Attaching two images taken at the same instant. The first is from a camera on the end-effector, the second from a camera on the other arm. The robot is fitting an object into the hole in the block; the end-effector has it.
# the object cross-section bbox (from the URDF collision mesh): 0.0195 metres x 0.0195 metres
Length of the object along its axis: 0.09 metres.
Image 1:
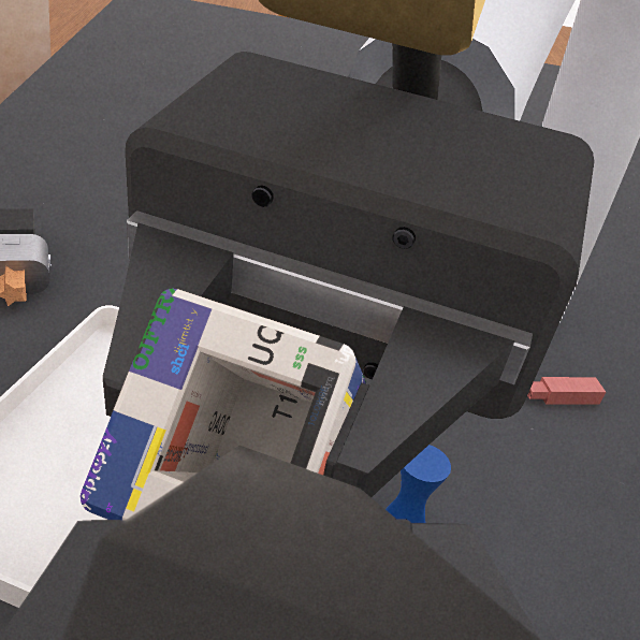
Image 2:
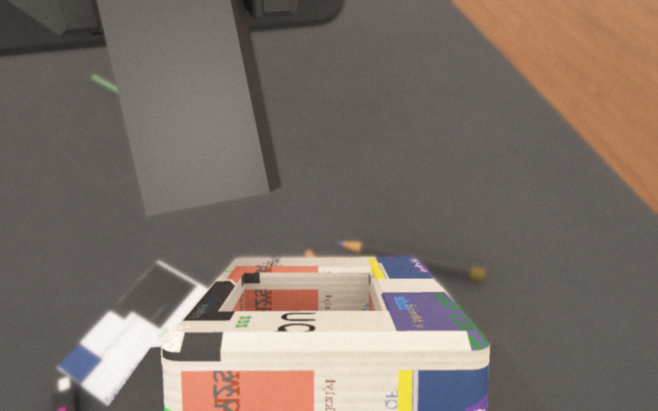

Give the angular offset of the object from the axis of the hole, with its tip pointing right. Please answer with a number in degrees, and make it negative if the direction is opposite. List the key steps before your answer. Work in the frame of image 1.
Tip at (278, 528)
50 mm back along its center line: (277, 615)
If it were straight, that would be at (178, 564)
The difference has a component of 98.1 px right
At about 11.49 px/mm, that's 98.1 / 11.49 = 8.5 mm
Its rear end leans asin(8.5 / 50) = 10° that way, so its tip points left
Answer: -10

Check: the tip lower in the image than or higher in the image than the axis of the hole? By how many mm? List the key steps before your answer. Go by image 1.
Tip at (278, 528), hole at (233, 430)
Gap along the axis ≈ 12.3 mm
Pushed straight in, it lands at (290, 524)
Its miss has a component of 93.5 px down in the image
Scale that way ≈ 6.01 px/mm
Offset = 93.5 / 6.01 = 15.6 mm
Answer: Lower, 15.6 mm

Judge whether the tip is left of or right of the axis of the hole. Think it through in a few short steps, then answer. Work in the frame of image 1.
Tip at (278, 528), hole at (233, 430)
Gap along the axis ≈ 12.3 mm
Pushed straight in, it lands at (290, 524)
Its miss has a component of 58.4 px right
Scale that way ≈ 5.78 px/mm
Offset = 58.4 / 5.78 = 10.1 mm
Answer: Right

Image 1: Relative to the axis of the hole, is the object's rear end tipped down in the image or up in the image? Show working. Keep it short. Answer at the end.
Tip at (278, 528)
50 mm back along its center line: (277, 615)
If it were straight, that would be at (178, 564)
The difference has a component of 50.5 px down in the image
At about 12.41 px/mm, that's 50.5 / 12.41 = 4.1 mm
Its rear end leans asin(4.1 / 50) = 5° that way, so its tip points up in the image
Answer: Down

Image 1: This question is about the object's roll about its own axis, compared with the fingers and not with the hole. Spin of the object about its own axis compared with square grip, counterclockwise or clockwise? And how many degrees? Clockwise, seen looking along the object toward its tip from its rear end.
Clockwise, 19°

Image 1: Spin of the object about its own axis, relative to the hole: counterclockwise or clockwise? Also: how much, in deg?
0°
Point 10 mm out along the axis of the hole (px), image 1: (219, 426)
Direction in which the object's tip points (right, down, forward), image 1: [-0.04, 0.14, 0.99]
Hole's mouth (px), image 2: (303, 285)
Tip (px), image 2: (221, 199)
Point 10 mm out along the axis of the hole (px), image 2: (303, 221)
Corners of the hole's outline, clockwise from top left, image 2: (244, 268), (368, 268), (384, 308), (215, 309)
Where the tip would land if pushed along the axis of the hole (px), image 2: (223, 268)
